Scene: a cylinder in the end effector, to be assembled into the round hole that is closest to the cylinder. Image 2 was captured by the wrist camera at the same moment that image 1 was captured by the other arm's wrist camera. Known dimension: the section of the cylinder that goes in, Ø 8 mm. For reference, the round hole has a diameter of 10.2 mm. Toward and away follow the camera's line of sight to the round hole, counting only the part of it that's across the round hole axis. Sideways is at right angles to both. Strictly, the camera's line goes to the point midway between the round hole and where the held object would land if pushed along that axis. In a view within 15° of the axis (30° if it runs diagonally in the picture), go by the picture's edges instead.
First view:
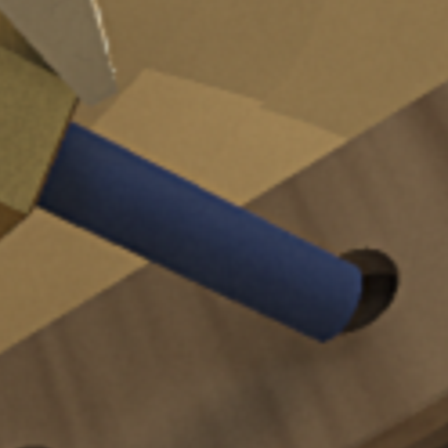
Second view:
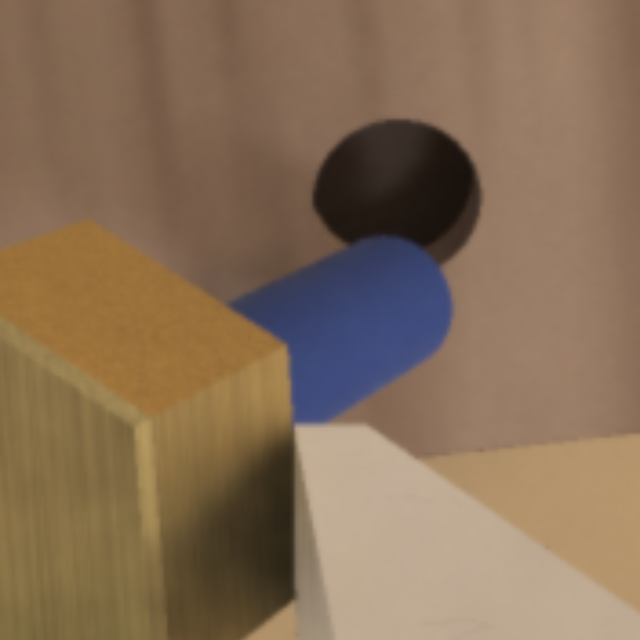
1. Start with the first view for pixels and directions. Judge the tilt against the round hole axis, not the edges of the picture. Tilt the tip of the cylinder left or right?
Left

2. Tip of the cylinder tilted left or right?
Right

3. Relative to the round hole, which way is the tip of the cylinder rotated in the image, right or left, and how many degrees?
Right, 25 degrees

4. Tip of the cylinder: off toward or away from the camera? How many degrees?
Toward, 15°

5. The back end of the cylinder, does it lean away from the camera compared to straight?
Yes

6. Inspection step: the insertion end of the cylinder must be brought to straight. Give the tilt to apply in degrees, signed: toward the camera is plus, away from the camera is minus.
-15°

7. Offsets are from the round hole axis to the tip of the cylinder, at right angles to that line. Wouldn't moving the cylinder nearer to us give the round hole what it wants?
No
